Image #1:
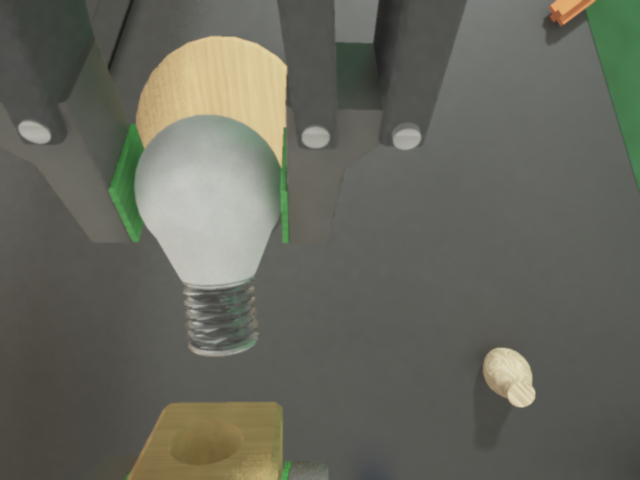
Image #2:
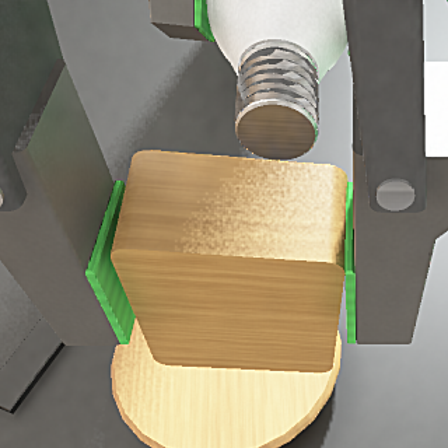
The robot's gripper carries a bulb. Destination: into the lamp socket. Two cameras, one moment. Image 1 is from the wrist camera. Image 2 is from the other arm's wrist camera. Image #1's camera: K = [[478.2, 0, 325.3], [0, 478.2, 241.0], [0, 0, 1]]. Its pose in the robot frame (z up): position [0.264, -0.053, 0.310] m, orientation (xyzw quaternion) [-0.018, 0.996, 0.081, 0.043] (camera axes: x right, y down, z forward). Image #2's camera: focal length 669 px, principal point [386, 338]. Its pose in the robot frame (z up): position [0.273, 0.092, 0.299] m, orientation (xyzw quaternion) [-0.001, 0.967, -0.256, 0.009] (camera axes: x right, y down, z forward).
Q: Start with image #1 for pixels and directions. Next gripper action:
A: Swing the bulb's back end 3° right, pivoting on its leading end. Move the bulb 4.8 mm left and 1.7 mm towards the camera. Then push it straight in.
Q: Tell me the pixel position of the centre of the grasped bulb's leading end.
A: [223, 342]
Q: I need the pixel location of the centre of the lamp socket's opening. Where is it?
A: [206, 441]
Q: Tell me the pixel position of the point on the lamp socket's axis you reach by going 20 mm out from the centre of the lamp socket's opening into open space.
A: [203, 365]
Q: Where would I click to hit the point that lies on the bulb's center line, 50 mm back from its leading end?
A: [207, 128]
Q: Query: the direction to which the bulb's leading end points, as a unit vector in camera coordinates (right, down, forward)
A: [0.03, 0.98, 0.21]
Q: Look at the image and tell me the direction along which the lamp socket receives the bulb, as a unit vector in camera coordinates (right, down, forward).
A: [-0.02, 0.98, 0.20]
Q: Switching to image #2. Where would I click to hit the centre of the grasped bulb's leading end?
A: [276, 133]
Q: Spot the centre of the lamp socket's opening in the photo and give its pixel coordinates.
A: [241, 224]
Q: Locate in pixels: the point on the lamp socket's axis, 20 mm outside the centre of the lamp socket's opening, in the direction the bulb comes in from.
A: [251, 139]
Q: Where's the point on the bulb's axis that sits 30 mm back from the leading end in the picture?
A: [280, 31]
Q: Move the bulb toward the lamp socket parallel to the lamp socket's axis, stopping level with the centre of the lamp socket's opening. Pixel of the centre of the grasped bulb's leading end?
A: [266, 234]
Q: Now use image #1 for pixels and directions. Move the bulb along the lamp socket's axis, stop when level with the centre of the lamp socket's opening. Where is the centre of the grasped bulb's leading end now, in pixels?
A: [226, 434]
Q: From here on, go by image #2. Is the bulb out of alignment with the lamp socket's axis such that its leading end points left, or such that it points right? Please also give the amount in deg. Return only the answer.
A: Right, 3°
